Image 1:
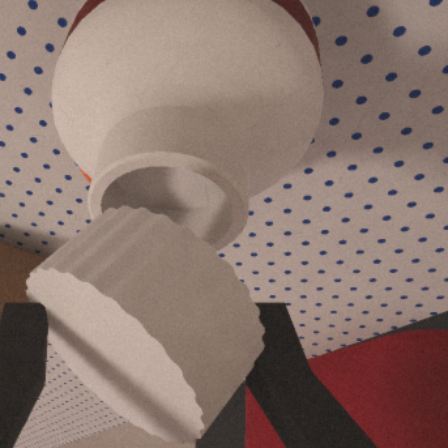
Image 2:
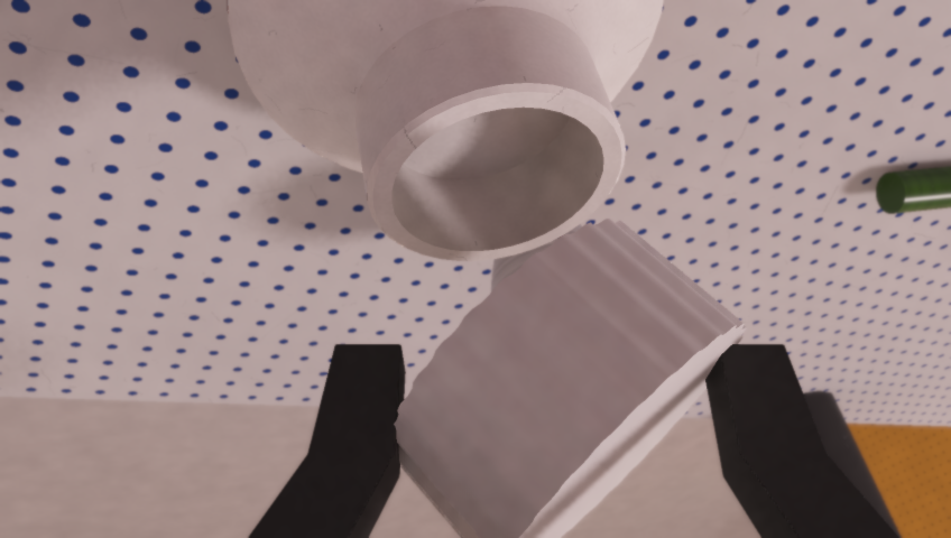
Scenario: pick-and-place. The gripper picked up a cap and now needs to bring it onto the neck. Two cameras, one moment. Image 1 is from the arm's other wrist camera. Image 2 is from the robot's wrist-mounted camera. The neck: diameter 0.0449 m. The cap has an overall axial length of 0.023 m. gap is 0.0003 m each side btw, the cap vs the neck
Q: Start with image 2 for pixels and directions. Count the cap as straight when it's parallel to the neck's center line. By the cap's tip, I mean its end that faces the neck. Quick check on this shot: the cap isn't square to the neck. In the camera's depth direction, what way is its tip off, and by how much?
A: Toward the camera, 8°

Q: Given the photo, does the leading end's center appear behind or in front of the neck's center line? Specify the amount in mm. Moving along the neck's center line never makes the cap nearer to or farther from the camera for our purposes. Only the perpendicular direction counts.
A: 3.7 mm behind

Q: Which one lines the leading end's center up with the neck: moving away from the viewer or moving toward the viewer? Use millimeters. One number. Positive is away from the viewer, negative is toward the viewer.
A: -3.7

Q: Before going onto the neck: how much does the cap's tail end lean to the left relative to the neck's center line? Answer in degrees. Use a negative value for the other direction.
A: -30

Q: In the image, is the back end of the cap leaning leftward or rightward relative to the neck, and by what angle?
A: Rightward, 30°
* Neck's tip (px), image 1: (165, 214)
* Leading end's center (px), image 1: (167, 293)
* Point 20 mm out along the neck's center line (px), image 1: (156, 272)
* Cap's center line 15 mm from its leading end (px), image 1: (128, 335)
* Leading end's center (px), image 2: (516, 346)
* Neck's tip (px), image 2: (499, 187)
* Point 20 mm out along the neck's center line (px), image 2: (525, 283)
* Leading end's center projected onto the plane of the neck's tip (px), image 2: (480, 205)
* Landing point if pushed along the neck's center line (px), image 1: (178, 205)
